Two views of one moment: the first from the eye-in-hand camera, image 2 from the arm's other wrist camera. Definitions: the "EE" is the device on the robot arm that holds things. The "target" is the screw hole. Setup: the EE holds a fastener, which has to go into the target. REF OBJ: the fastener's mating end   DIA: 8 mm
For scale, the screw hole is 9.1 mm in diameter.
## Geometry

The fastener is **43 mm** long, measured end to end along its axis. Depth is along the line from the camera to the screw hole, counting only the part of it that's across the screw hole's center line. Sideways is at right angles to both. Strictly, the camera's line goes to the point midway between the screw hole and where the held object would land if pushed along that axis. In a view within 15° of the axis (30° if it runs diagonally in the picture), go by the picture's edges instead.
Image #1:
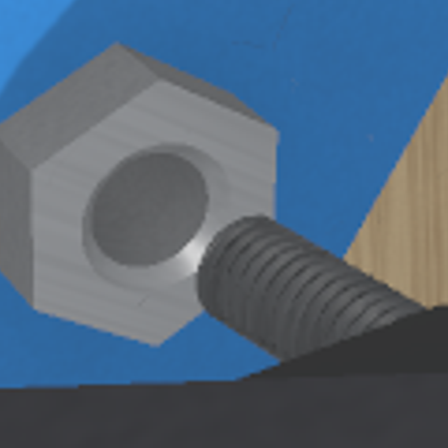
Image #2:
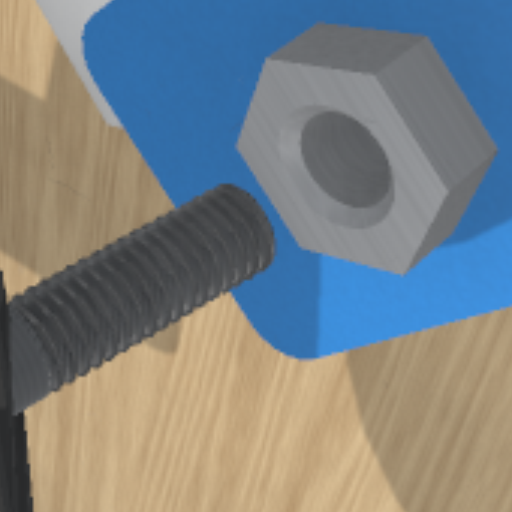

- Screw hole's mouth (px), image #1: (158, 218)
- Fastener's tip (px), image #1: (241, 267)
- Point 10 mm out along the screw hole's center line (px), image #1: (224, 280)
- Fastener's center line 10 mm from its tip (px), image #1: (334, 324)
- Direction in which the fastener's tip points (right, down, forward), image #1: [-0.72, -0.38, 0.58]
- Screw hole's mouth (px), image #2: (335, 167)
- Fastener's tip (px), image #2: (244, 225)
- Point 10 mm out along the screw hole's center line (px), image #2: (259, 226)
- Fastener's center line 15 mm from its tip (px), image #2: (96, 308)
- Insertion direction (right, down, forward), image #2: [0.72, -0.50, 0.48]
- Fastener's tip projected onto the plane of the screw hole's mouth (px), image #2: (321, 166)
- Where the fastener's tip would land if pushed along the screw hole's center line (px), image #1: (174, 204)

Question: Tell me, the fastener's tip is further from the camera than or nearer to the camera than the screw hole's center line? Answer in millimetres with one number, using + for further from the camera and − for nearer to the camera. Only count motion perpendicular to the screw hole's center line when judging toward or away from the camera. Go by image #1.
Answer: 0

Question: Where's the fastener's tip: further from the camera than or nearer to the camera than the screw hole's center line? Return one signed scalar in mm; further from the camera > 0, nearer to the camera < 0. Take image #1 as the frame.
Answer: 0

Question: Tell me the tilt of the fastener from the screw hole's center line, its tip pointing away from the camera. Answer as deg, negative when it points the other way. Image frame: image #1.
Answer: -4

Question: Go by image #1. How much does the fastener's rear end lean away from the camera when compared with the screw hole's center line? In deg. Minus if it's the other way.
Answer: +4

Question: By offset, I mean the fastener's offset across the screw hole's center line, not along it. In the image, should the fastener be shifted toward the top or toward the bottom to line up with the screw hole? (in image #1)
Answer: Toward the bottom

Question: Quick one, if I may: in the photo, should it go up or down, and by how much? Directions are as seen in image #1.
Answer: Down, 1 mm

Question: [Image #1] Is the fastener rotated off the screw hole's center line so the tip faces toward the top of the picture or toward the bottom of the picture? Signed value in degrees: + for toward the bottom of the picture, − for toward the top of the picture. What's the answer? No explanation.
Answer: +8

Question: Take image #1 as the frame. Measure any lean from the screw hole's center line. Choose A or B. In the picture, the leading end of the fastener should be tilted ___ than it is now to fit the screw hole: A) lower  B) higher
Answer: B
